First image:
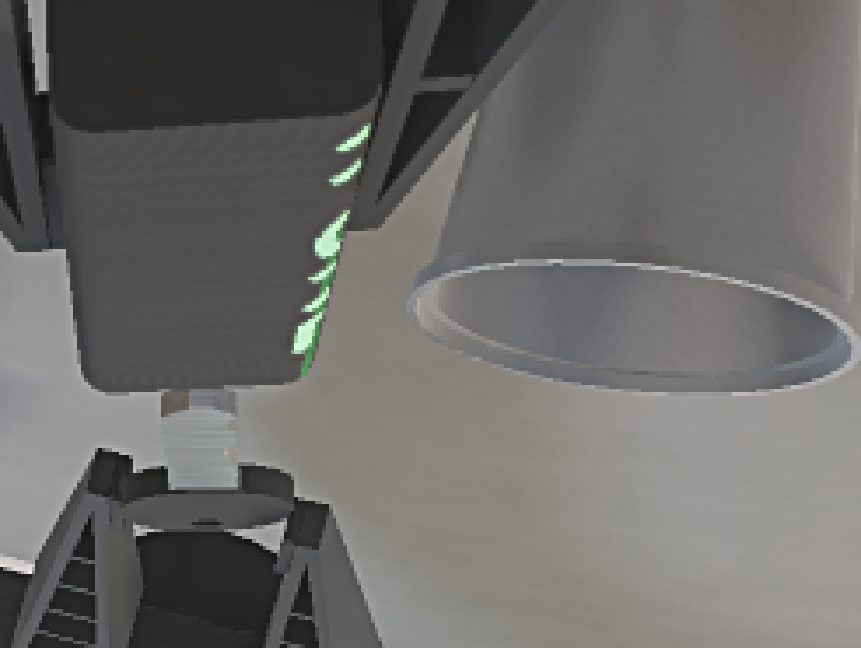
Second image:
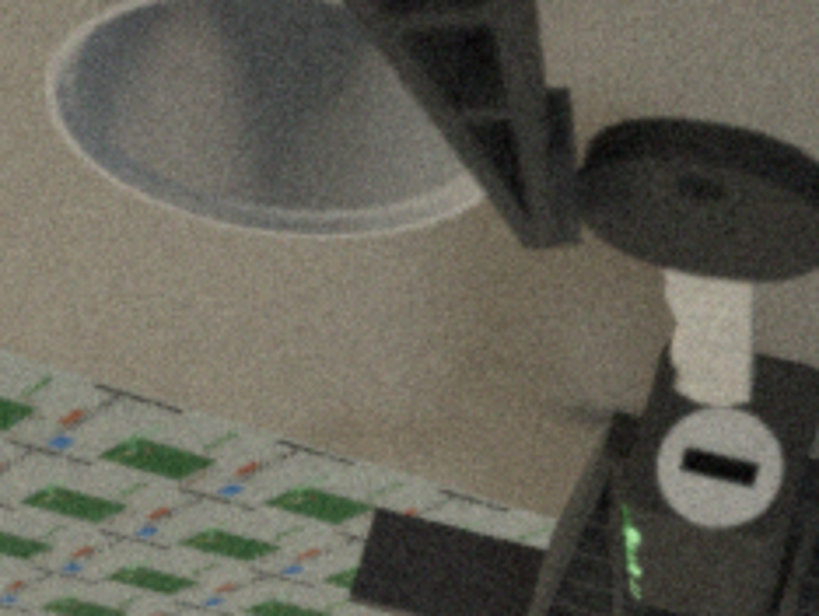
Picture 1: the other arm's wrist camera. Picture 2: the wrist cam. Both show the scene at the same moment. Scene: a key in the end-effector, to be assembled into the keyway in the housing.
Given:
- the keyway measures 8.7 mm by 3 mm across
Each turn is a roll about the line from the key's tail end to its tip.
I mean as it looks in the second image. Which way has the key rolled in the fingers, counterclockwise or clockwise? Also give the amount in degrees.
15 degrees clockwise
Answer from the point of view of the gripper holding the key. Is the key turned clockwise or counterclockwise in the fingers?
clockwise
